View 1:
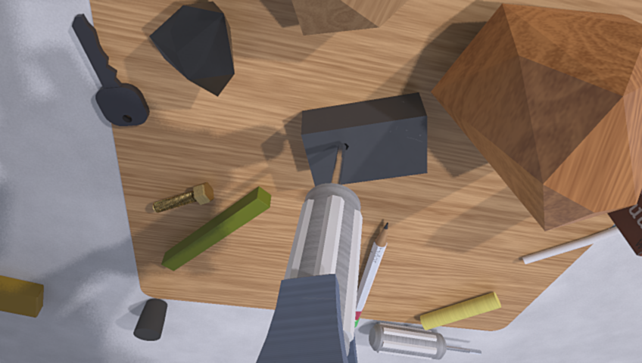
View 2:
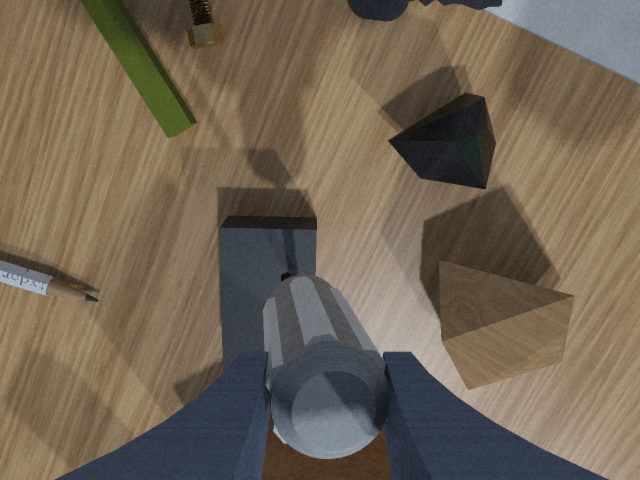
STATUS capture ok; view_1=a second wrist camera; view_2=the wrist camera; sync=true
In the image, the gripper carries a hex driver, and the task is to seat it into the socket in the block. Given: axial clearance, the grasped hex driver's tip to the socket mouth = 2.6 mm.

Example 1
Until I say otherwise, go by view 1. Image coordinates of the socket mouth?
(344, 146)

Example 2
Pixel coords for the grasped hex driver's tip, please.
(342, 146)

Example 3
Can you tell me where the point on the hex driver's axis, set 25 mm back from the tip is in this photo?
(335, 184)

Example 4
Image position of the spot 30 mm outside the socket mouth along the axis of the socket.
(348, 199)

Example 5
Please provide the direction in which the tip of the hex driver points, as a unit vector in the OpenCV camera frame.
[0.13, -0.61, 0.78]

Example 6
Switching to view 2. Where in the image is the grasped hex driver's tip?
(294, 279)

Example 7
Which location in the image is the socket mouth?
(286, 278)

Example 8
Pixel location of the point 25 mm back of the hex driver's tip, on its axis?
(300, 299)

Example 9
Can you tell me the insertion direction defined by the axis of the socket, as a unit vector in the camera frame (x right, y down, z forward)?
[0.00, -0.25, 0.97]

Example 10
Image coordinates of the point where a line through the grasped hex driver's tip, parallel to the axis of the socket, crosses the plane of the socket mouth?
(294, 276)

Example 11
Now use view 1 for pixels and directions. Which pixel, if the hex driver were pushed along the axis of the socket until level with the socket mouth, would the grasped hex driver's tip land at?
(341, 142)

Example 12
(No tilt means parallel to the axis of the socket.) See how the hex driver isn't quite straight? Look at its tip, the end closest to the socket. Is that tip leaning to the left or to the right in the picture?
Right

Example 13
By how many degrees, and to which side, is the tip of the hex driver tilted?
7° to the right

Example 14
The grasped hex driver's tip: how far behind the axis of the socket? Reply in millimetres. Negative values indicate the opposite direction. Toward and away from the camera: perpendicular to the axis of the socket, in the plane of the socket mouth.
-2

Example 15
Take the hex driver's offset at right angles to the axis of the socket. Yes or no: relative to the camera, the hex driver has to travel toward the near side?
No

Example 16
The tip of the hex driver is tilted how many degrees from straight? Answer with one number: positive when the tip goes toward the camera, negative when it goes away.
-6°

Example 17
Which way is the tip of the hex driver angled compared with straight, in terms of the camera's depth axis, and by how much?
Away from the camera, 6°
